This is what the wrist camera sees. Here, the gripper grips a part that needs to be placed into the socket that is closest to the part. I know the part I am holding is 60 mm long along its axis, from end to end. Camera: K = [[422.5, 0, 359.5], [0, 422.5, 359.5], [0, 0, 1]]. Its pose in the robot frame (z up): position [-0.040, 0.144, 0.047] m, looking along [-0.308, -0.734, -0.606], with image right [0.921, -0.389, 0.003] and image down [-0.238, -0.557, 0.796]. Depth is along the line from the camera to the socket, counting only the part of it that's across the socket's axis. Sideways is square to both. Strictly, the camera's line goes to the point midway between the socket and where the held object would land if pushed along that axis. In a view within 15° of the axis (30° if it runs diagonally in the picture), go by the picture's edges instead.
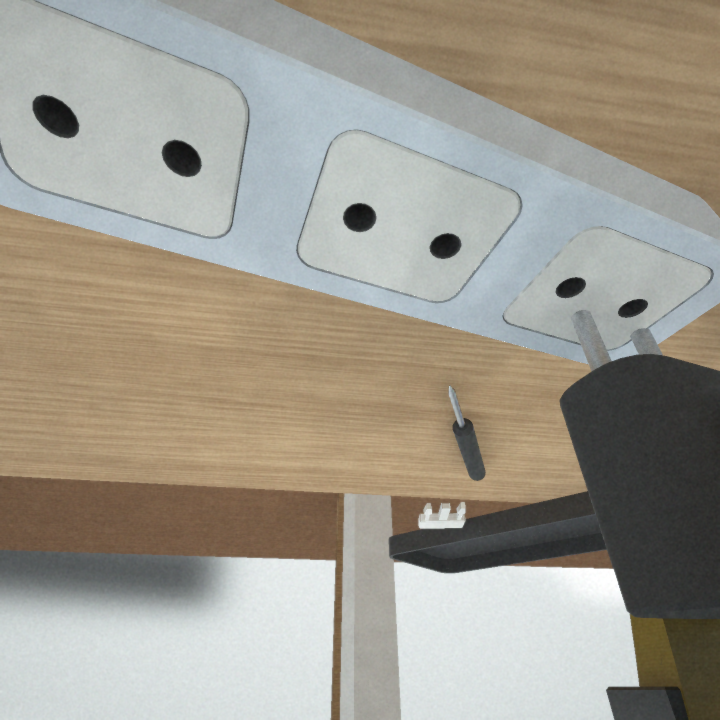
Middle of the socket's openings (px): (602, 298)
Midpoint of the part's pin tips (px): (610, 323)

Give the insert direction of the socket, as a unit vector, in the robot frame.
[0.00, 0.00, -1.00]

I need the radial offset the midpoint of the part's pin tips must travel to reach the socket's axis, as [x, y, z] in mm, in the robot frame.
[-1.1, 6.7, 0.0]
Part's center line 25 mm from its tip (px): (653, 415)

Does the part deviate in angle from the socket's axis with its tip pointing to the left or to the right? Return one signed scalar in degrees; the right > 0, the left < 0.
1

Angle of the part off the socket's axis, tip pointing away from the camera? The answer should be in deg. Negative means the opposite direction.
-2

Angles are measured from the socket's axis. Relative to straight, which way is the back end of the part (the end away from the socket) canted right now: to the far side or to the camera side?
Far side

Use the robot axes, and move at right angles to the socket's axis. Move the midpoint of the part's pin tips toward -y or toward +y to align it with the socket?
+y
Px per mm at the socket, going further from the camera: 2.6

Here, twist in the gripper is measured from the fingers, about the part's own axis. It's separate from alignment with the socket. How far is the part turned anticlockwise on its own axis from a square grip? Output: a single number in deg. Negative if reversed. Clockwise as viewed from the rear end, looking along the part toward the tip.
-13

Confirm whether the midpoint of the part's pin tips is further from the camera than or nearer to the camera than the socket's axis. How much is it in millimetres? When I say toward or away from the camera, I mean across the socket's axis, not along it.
6.7 mm further
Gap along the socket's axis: 2.8 mm

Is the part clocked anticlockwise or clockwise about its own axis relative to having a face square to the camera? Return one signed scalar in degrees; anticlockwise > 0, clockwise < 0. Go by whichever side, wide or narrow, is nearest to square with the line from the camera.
31

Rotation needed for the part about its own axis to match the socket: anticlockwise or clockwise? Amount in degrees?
0°
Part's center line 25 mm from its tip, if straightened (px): (654, 413)
